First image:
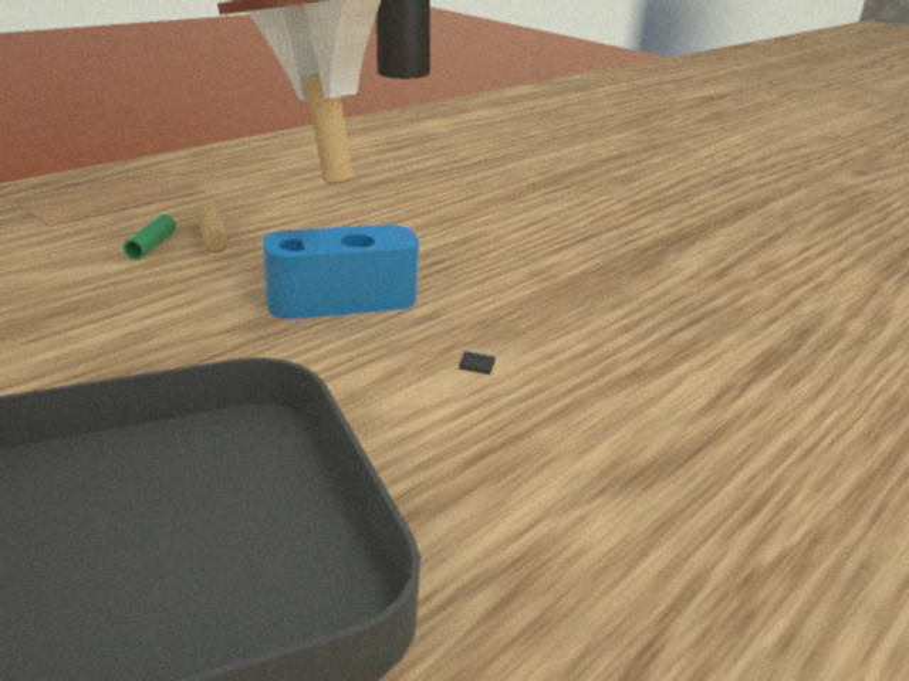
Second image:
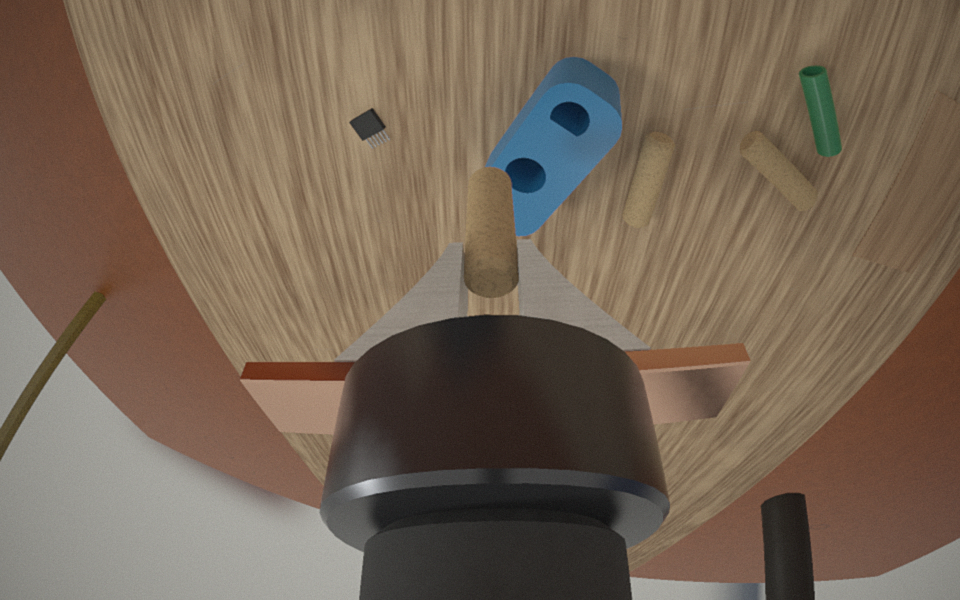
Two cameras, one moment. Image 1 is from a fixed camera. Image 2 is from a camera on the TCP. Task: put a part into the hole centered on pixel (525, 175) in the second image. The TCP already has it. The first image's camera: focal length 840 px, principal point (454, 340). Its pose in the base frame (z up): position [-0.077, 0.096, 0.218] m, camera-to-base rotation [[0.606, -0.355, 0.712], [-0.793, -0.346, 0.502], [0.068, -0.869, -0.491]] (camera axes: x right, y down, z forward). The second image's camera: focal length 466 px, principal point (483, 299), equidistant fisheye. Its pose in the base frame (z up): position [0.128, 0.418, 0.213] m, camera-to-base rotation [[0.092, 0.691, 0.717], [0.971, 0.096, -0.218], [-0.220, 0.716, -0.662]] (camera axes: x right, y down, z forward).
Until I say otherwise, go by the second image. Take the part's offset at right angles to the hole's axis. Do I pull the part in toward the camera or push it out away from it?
Push it out away from the camera, 18 mm.
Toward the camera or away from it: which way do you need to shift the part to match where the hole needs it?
Away
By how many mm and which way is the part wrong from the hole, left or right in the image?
12 mm left
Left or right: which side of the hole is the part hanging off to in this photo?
left
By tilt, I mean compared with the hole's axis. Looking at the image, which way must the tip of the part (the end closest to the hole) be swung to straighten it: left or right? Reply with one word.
right
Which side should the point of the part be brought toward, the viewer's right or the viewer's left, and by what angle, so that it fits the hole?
The viewer's right, 11.8°
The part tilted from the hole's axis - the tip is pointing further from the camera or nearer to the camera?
further
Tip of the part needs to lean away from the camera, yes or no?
No
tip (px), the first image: (338, 182)
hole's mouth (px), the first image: (357, 241)
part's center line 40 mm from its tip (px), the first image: (324, 99)
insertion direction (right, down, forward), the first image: [-0.07, 0.87, 0.49]
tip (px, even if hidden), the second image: (489, 182)
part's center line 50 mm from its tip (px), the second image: (491, 278)
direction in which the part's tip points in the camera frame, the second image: [0.00, -0.71, 0.70]
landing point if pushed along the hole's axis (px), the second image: (509, 133)
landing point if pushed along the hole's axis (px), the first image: (338, 255)
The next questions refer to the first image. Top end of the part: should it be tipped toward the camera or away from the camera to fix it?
toward
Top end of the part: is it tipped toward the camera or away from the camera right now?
away
